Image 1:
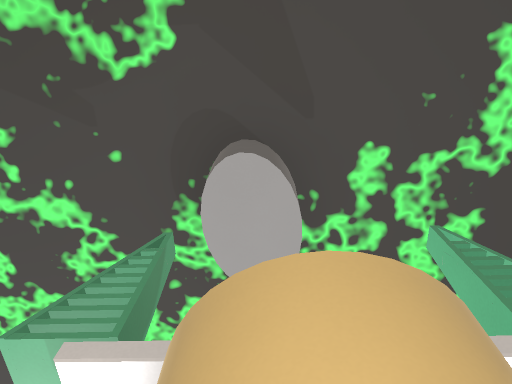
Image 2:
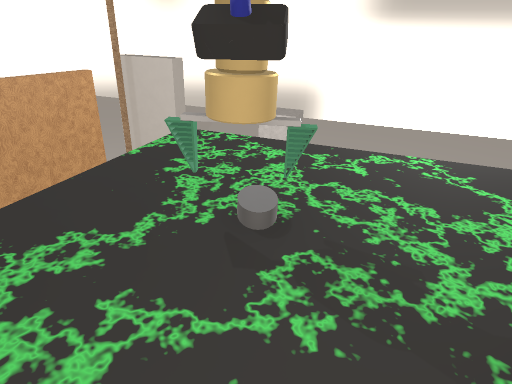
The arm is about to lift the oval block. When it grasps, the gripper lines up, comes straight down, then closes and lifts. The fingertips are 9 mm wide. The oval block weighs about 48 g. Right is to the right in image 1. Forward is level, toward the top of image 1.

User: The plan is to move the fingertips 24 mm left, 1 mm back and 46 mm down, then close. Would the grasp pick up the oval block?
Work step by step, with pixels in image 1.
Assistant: Open fingertips: (145, 196) and (337, 190)
Their height above the table: 7 mm
Way in: clear.
The fingers overlap it by 14 mm from their tips.
Width at the pads: 45 mm
Once gripped, the pads press on it about 5° from head-on.
Weight: about 48 g
Center of mass: (252, 215), 10 mm horizontally from the middle of where it's gripped
The pads can hold that.
Answer: Yes

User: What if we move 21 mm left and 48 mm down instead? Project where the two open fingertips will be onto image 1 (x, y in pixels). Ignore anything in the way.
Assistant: (154, 191) and (345, 186)

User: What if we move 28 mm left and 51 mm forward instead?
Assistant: (74, 105) and (365, 94)

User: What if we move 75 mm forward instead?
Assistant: (153, 23) and (473, 8)
